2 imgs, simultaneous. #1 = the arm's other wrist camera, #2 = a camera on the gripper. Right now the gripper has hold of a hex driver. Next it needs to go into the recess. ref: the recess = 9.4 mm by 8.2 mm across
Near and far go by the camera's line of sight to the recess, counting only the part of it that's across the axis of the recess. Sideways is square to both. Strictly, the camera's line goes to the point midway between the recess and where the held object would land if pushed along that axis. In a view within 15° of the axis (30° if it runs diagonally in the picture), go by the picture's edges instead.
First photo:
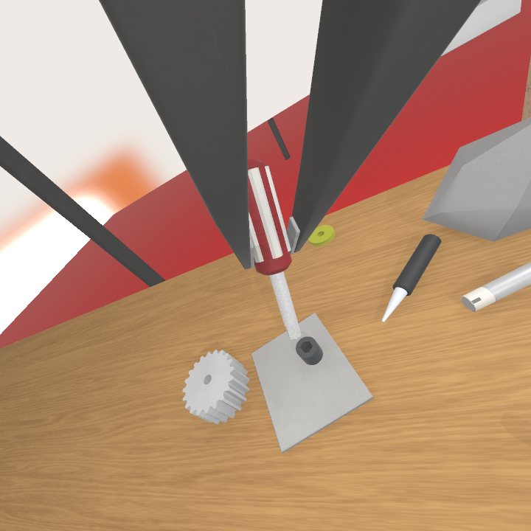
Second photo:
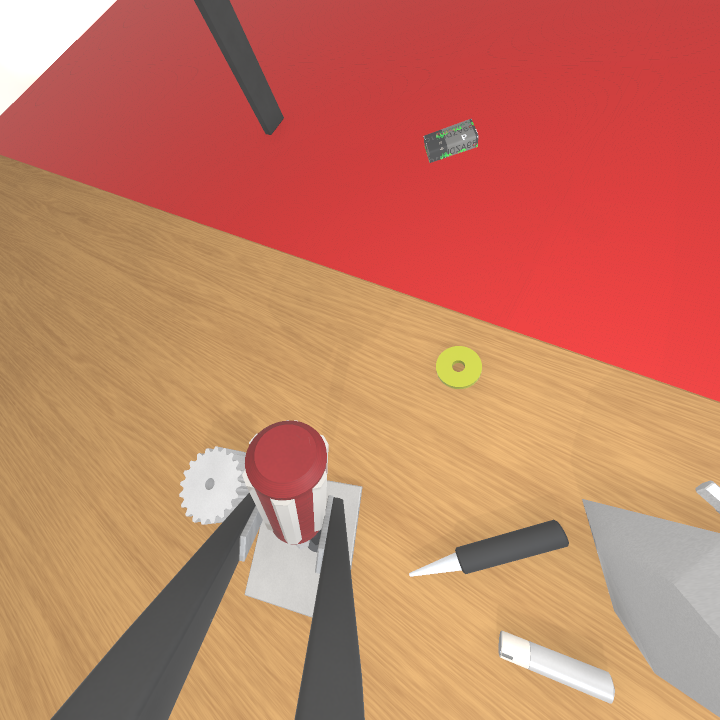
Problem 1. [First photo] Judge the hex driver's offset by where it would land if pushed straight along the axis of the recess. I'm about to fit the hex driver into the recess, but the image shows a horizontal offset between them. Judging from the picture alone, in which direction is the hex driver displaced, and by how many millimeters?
Left, 1 mm.

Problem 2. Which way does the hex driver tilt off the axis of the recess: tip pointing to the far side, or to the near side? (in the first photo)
near side

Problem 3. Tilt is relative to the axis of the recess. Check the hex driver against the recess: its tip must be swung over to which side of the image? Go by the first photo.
Right

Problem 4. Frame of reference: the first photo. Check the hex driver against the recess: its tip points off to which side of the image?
Left
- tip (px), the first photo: (294, 336)
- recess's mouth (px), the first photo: (306, 346)
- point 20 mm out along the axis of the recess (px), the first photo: (294, 333)
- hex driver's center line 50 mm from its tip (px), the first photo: (274, 267)
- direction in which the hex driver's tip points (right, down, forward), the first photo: [0.29, 0.93, 0.24]
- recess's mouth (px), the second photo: (317, 536)
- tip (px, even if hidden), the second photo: (302, 540)
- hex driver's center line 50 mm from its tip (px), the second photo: (297, 514)
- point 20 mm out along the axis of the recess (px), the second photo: (302, 540)
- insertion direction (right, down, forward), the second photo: [0.29, 0.37, 0.88]
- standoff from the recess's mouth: 17 mm
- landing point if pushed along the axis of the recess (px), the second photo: (314, 536)
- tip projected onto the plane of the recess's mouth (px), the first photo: (304, 348)
